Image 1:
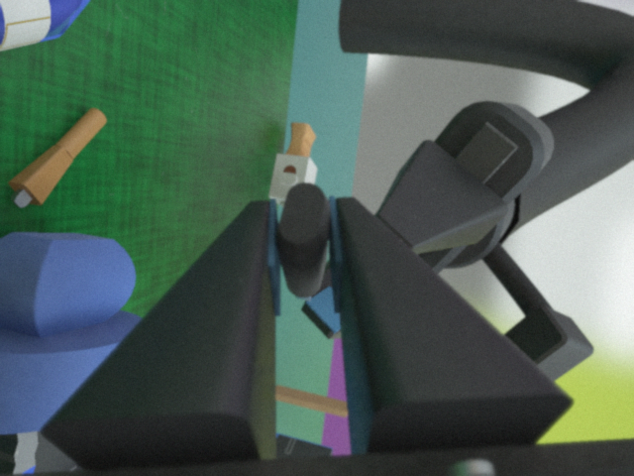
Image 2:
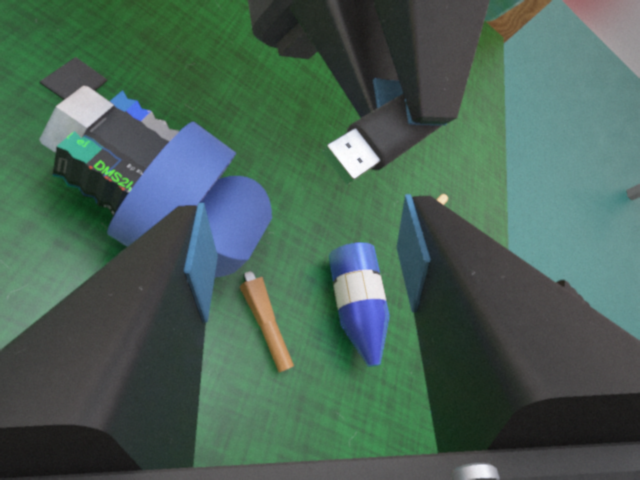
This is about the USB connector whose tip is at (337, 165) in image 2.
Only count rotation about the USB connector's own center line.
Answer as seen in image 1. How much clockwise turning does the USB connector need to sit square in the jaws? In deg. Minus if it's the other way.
-15.8
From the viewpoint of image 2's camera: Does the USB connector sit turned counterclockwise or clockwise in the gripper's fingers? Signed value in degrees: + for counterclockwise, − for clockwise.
15.8
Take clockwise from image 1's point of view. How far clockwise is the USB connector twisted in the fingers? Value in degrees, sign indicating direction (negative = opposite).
15.8
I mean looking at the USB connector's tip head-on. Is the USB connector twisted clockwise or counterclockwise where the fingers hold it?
counterclockwise
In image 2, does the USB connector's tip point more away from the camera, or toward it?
toward
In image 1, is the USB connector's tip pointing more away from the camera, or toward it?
away
